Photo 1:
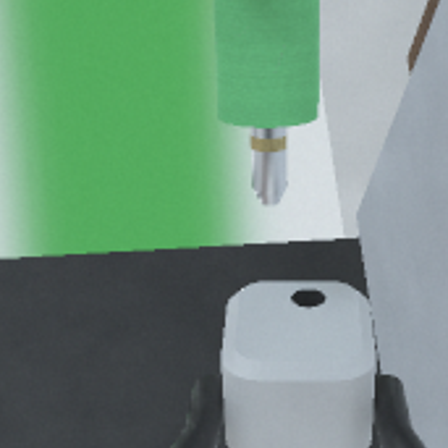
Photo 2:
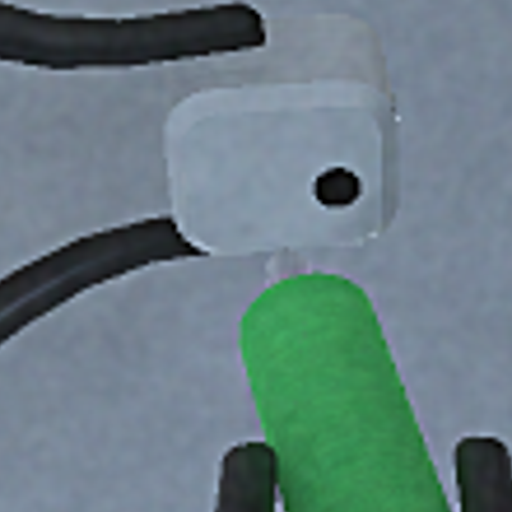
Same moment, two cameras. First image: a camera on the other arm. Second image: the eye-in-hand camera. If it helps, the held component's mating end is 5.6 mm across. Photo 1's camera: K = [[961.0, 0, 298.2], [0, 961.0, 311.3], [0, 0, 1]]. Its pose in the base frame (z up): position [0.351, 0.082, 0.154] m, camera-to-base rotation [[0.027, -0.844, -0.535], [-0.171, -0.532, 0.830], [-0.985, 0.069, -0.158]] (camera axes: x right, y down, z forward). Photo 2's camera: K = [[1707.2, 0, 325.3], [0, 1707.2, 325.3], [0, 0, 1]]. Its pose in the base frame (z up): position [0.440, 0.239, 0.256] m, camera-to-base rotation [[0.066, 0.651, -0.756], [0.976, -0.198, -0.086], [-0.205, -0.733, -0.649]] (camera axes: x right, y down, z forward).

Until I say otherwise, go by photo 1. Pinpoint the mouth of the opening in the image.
(308, 298)
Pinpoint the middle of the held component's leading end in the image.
(270, 203)
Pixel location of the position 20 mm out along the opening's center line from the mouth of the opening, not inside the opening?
(309, 196)
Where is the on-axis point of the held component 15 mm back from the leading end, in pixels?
(268, 109)
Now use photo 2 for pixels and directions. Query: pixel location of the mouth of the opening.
(337, 188)
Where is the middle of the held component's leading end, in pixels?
(283, 257)
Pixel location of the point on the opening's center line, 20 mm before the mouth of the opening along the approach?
(349, 282)
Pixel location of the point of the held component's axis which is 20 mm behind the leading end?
(318, 364)
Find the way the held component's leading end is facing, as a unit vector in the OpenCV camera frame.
[-0.21, -0.61, 0.77]
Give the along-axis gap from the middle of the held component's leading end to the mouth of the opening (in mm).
22.4 mm
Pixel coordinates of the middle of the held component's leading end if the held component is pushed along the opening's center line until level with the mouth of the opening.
(275, 151)
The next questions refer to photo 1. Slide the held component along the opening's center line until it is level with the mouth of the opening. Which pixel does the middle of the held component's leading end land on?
(272, 321)
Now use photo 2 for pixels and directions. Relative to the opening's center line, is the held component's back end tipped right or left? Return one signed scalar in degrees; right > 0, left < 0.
8
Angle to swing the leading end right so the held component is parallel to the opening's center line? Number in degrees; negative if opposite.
8
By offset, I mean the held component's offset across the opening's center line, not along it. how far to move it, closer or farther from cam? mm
farther, 6.6 mm
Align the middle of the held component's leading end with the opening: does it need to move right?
Yes
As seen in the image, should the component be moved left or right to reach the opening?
Right
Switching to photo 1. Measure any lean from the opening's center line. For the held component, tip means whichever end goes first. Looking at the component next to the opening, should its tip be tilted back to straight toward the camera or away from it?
Its tip should be tilted back away from the camera.
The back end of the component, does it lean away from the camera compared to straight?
Yes
